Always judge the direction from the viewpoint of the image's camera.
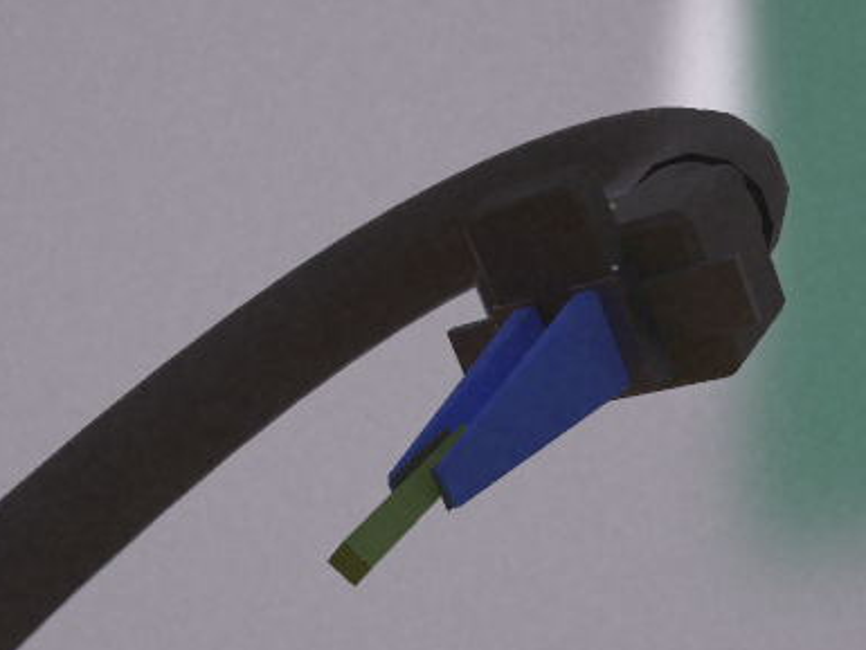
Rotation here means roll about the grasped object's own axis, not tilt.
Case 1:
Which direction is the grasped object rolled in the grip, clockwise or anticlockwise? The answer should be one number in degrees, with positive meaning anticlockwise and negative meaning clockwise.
32
